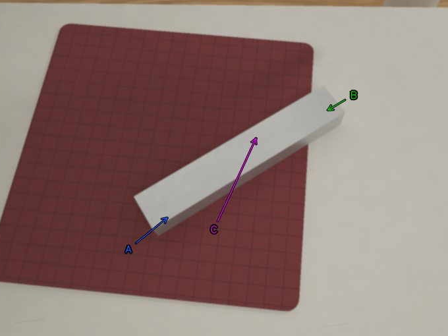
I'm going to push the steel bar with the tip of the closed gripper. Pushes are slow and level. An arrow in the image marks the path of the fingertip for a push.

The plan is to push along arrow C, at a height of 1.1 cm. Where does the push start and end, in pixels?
From (217, 221) to (255, 138)

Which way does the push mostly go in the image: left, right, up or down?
up

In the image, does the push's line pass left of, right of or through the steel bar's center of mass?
Through it

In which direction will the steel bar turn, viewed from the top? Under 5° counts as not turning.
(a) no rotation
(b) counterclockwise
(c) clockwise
a
